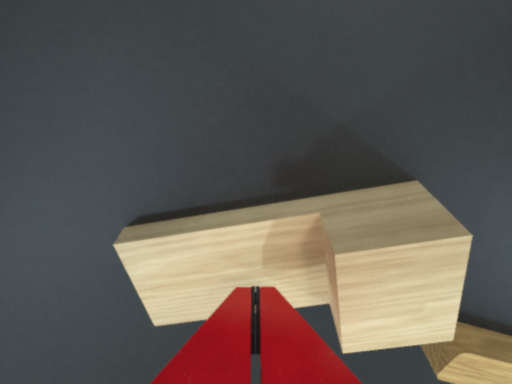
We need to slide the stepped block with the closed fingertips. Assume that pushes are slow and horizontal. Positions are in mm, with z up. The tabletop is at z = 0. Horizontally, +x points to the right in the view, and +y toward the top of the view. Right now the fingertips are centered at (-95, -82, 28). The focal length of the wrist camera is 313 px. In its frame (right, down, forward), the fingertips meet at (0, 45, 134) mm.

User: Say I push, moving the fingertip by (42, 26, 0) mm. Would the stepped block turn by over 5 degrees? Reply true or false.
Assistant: true

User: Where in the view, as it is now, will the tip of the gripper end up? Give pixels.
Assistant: (362, 246)

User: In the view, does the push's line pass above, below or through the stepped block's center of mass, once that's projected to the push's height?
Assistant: Above it

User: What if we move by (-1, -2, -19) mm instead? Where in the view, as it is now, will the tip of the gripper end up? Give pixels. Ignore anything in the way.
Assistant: (254, 269)

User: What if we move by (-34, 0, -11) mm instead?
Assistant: (181, 277)

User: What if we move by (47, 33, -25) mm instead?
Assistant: (361, 200)
